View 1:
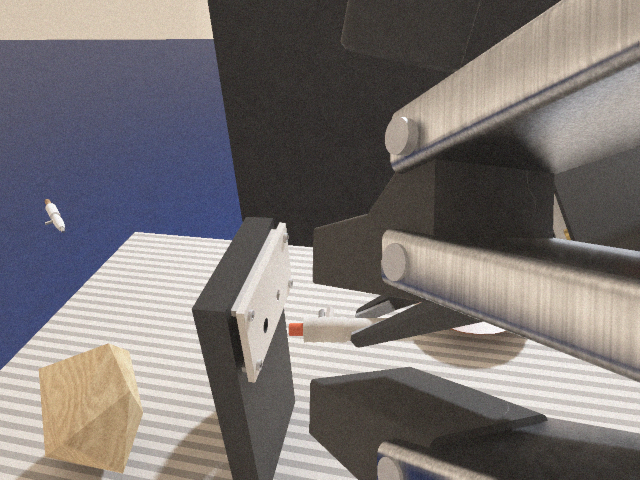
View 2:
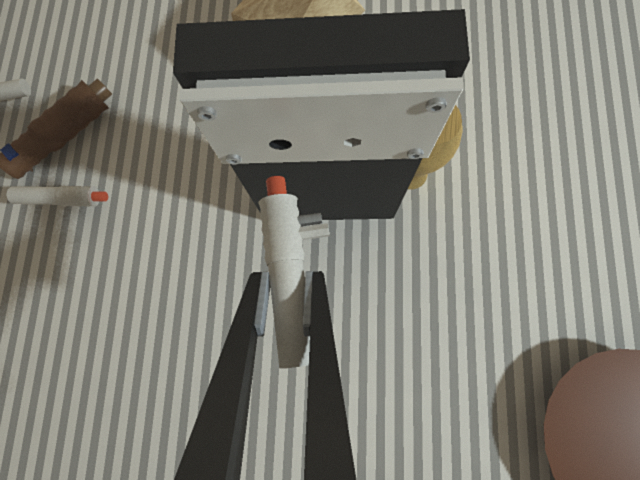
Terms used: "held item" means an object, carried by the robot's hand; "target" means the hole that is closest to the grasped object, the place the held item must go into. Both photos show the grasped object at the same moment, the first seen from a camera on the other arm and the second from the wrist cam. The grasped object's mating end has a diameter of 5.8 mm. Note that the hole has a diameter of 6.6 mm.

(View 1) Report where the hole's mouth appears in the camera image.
[265, 325]
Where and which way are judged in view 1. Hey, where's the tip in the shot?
[289, 329]
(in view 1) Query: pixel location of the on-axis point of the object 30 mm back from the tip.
[354, 329]
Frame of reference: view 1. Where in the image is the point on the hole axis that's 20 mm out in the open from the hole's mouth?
[307, 329]
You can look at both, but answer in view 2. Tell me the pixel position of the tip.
[275, 179]
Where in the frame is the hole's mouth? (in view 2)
[280, 144]
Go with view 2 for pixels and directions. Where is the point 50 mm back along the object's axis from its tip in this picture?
[295, 345]
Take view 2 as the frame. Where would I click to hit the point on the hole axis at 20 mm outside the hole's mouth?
[279, 205]
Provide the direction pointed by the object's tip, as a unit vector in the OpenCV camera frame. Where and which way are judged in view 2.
[-0.13, -0.97, 0.22]
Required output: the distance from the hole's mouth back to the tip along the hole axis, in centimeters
1.2 cm
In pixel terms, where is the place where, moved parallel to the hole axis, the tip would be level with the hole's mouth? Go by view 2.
[276, 144]
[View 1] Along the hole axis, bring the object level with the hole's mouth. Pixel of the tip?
[265, 327]
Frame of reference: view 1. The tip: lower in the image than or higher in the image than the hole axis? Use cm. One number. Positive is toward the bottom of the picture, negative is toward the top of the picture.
0.1
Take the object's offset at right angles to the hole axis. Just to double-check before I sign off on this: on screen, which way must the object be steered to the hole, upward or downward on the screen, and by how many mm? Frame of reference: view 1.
Upward, 1 mm
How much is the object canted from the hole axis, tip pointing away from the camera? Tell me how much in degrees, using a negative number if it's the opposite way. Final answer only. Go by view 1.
-5
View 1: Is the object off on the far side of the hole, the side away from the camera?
No
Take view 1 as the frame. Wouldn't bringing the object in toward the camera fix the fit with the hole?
No
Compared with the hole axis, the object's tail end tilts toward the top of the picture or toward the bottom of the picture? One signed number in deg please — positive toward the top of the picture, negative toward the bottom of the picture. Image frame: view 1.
5
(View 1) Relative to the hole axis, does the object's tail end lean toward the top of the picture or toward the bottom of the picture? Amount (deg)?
Up, 5°
